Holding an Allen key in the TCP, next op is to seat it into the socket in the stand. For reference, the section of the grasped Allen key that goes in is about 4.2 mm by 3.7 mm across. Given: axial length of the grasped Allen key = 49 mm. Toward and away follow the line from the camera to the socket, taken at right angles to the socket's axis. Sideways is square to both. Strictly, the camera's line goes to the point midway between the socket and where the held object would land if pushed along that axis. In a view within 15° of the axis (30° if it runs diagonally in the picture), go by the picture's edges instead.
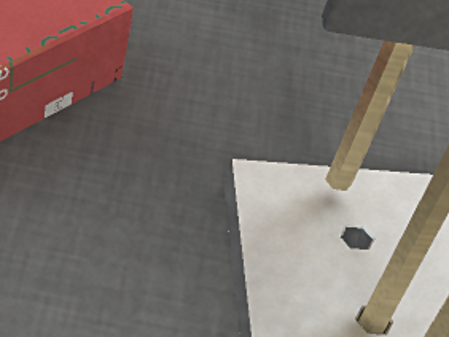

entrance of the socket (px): (357, 236)
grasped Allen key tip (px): (338, 182)
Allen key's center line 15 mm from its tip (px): (370, 109)
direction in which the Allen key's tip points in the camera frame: [-0.10, 0.65, 0.75]
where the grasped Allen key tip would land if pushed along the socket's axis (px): (334, 192)
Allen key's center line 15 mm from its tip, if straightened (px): (368, 110)
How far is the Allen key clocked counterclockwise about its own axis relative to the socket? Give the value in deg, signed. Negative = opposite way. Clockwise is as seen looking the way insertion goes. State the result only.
-5
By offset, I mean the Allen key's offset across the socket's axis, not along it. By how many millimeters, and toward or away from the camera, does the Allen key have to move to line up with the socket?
7.2 mm toward the camera.
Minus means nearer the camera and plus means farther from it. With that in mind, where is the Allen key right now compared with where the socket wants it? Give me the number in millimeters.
+7.2 mm
